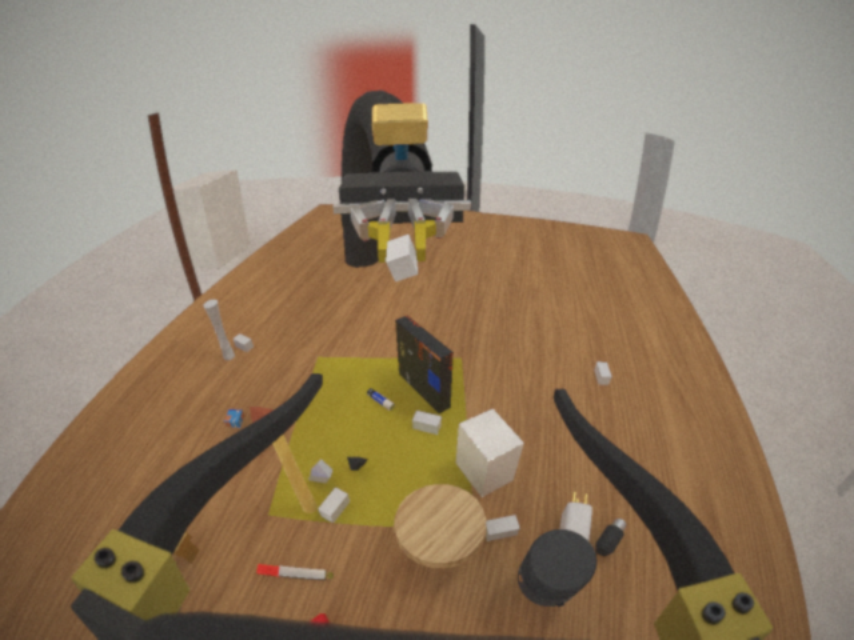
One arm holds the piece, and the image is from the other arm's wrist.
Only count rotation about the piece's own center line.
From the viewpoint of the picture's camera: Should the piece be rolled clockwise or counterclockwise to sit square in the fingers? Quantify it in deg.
Clockwise, 20°
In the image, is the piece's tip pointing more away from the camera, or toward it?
Toward
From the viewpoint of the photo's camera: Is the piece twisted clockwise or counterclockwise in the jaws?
Counterclockwise
